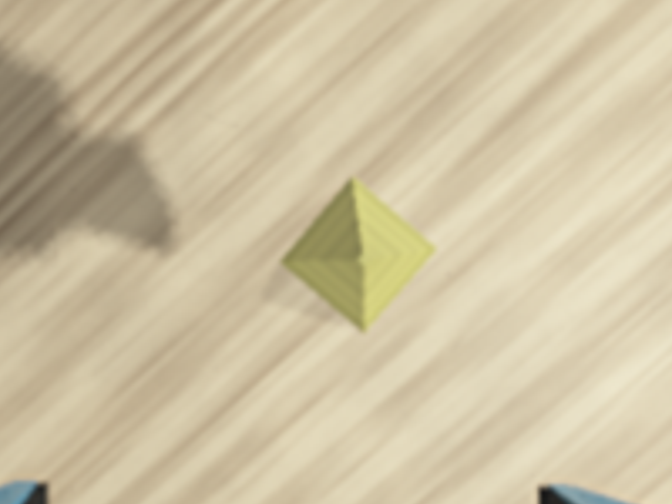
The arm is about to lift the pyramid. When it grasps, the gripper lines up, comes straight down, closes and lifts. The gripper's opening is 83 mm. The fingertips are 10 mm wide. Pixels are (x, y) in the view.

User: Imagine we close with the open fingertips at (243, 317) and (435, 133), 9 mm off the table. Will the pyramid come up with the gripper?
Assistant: No.
